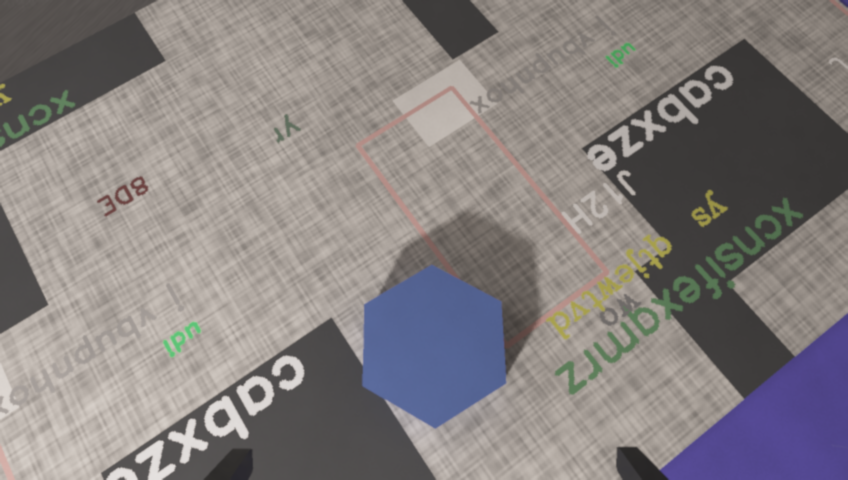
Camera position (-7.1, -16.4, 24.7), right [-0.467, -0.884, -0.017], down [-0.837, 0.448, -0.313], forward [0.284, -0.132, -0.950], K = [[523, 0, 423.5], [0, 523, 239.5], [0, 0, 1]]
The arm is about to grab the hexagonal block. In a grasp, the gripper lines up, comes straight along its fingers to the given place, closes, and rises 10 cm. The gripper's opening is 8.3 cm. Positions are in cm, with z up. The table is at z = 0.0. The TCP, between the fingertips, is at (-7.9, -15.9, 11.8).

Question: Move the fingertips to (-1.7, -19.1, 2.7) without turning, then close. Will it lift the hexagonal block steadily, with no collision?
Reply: No.

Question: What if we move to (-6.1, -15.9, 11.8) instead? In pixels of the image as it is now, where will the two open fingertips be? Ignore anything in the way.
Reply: (224, 386) and (572, 384)

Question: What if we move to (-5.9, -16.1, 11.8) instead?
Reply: (226, 373) and (571, 371)

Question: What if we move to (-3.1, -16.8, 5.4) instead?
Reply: (281, 309) and (503, 307)
